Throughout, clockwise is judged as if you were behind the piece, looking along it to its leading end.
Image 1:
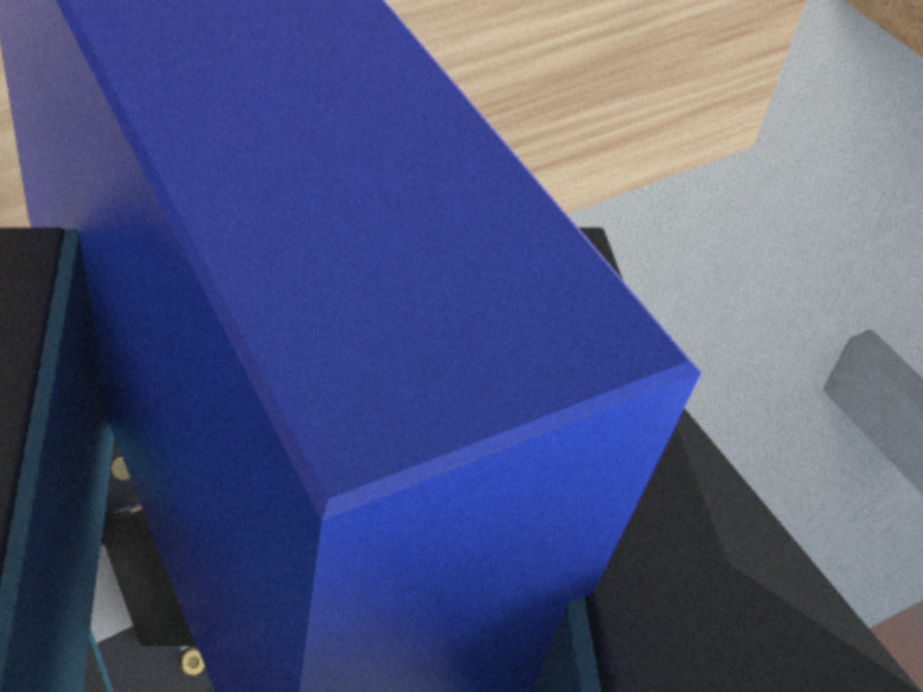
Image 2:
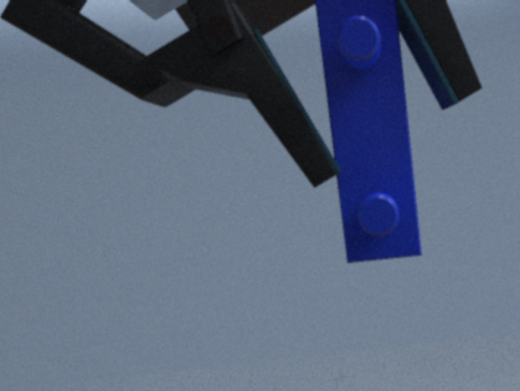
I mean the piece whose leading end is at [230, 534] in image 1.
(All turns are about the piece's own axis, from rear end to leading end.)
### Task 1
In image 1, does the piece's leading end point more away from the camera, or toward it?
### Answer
away
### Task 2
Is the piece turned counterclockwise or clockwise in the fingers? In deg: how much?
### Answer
24.3° counterclockwise
